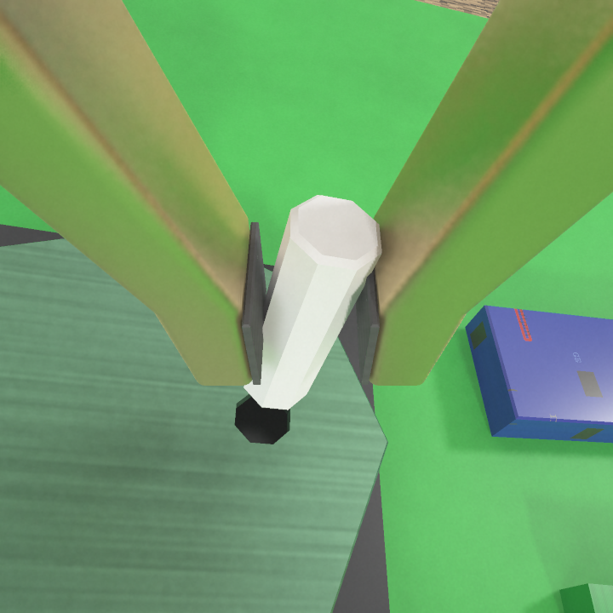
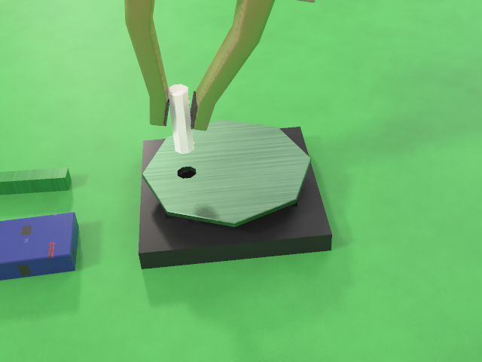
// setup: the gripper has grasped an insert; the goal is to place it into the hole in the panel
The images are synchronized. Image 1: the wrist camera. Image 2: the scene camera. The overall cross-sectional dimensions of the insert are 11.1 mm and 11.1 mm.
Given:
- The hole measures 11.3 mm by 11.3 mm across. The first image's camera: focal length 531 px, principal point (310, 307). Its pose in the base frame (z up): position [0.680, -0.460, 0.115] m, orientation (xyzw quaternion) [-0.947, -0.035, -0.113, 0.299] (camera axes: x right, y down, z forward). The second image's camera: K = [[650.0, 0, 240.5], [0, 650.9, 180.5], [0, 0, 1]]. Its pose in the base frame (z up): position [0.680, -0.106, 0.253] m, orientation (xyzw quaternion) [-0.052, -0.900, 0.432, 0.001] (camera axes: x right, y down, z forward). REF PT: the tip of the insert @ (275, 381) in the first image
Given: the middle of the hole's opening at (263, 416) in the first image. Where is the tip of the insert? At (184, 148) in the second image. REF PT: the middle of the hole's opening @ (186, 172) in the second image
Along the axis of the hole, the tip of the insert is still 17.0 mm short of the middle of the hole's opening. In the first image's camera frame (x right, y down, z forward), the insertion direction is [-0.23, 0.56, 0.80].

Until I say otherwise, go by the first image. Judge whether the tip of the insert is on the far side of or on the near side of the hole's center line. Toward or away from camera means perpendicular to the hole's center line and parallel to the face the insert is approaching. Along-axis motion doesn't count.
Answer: Near side

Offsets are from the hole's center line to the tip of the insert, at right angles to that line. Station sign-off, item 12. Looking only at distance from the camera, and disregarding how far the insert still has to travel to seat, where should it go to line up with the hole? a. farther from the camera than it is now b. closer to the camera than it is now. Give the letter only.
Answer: a

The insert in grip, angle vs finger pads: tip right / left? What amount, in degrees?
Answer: Left, 14°

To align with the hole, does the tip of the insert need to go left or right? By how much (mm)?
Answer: Right, 0.4 mm

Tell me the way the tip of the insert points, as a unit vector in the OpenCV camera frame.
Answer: [-0.23, 0.56, 0.80]

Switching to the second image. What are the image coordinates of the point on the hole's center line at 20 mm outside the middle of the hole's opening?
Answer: (183, 145)

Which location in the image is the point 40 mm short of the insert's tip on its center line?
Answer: (177, 89)

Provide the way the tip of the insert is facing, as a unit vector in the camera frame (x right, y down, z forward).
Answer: [0.04, 0.78, 0.63]

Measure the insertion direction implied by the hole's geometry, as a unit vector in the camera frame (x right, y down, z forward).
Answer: [0.04, 0.78, 0.63]

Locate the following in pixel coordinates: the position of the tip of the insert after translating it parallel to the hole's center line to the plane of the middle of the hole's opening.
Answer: (187, 171)

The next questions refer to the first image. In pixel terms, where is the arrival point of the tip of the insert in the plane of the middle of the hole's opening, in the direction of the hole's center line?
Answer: (260, 418)
